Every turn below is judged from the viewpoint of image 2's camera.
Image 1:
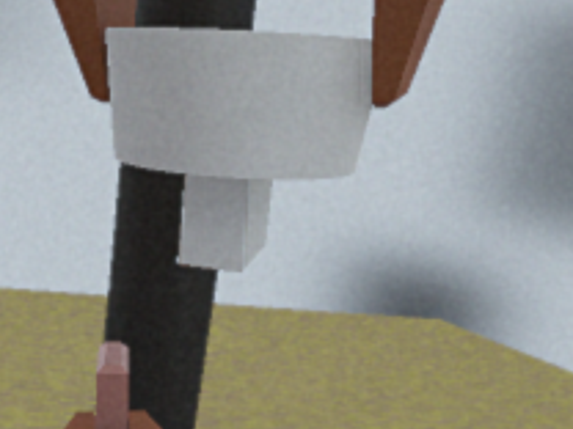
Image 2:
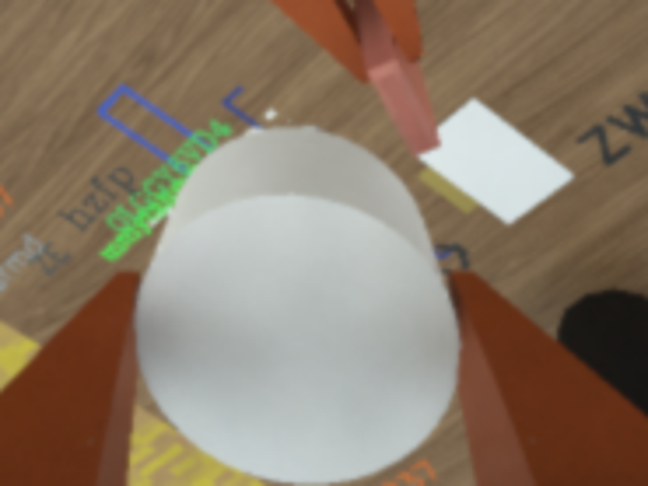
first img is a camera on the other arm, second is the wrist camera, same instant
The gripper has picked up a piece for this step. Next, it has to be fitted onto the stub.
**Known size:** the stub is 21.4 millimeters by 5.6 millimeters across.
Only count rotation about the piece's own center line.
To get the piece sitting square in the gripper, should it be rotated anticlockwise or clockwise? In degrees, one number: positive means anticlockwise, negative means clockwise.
-10

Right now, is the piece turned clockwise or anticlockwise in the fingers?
Anticlockwise
